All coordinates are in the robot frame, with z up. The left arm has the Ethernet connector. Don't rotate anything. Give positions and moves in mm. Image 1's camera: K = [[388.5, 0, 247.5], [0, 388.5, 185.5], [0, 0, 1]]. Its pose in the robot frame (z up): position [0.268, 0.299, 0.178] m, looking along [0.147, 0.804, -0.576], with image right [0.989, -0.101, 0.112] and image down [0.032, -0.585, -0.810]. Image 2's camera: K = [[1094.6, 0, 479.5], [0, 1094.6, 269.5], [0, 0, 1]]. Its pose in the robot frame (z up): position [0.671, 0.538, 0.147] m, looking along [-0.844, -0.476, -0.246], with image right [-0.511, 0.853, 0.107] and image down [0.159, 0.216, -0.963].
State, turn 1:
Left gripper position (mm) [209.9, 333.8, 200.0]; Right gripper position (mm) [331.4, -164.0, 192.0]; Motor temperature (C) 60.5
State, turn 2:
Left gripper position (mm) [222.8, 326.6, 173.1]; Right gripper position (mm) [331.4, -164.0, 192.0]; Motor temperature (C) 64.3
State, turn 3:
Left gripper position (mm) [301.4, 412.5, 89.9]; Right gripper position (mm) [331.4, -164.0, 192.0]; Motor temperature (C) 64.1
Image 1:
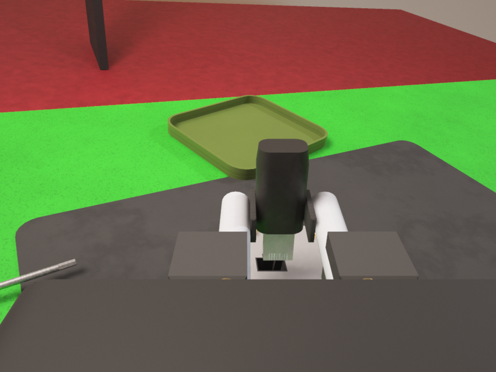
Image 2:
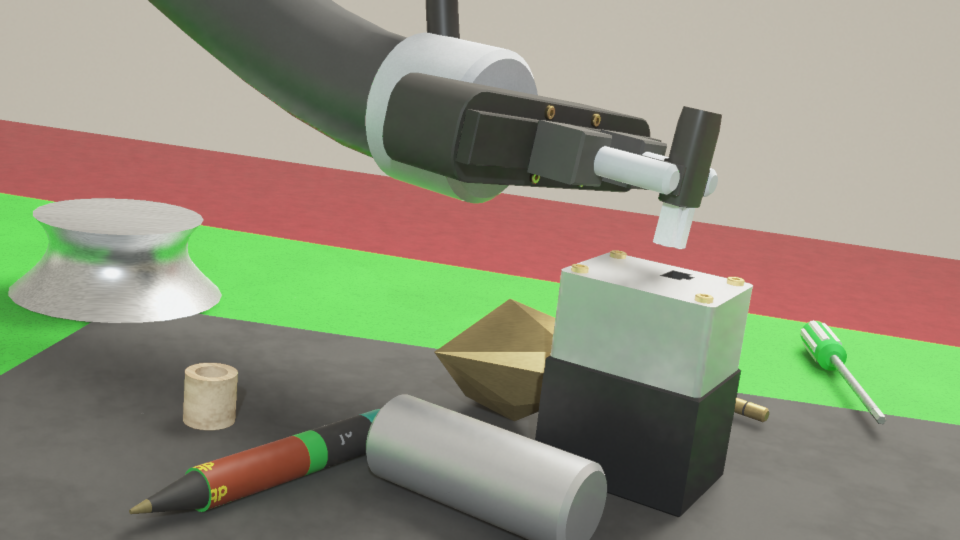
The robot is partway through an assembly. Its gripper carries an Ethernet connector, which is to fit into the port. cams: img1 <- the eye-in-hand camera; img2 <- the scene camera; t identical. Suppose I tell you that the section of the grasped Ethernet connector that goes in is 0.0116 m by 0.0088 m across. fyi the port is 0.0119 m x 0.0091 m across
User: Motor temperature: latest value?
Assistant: 64.1 C
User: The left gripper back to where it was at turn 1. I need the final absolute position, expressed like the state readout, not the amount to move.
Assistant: [209.9, 333.8, 200.0]
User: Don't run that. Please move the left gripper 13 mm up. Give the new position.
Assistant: [301.4, 412.5, 102.9]
